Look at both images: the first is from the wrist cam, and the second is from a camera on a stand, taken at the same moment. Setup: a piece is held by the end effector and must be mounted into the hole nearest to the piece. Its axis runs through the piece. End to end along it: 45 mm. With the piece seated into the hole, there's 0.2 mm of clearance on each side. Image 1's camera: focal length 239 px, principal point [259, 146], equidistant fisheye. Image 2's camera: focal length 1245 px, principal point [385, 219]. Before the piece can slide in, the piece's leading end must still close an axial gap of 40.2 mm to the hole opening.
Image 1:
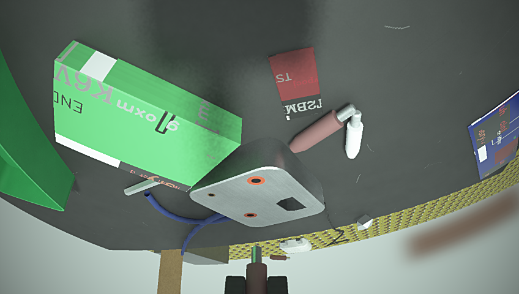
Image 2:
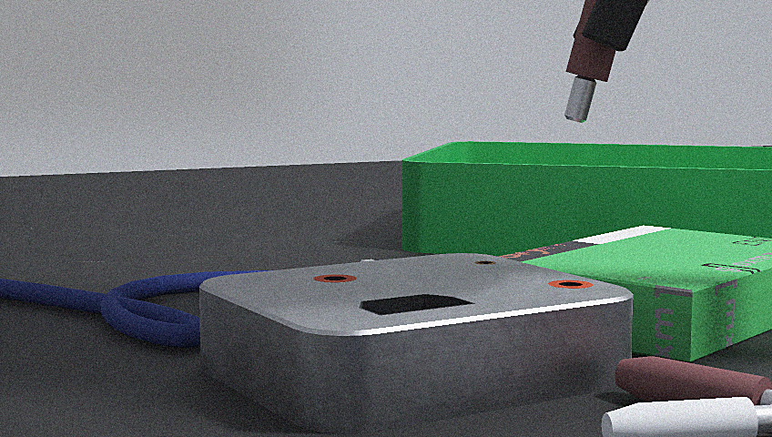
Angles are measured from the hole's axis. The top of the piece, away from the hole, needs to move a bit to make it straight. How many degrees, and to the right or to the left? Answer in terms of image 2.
14° to the left
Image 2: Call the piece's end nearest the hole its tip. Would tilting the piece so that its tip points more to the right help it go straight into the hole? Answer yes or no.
yes
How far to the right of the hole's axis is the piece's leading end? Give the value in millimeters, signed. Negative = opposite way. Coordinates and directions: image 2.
0.1
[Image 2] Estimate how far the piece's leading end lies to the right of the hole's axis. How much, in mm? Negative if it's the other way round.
0.1
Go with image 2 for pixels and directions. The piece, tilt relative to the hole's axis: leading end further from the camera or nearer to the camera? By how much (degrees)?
2° nearer
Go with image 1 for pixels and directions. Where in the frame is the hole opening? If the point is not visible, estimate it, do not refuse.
[256, 180]
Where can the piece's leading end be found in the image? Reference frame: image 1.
[256, 247]
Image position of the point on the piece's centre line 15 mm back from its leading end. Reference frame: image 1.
[256, 273]
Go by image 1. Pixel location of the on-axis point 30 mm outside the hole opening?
[256, 229]
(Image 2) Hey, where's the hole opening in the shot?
[570, 284]
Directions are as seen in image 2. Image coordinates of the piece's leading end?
[574, 121]
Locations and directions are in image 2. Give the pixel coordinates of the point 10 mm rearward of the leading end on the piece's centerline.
[585, 80]
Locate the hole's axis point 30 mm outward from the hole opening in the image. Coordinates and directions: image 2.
[573, 163]
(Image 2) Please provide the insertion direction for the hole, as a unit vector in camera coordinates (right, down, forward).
[0.00, 0.99, 0.13]
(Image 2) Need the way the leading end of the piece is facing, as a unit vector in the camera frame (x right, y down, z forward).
[-0.25, 0.96, 0.13]
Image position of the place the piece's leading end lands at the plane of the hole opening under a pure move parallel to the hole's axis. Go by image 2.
[570, 284]
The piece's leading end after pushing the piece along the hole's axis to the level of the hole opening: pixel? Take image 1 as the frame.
[256, 180]
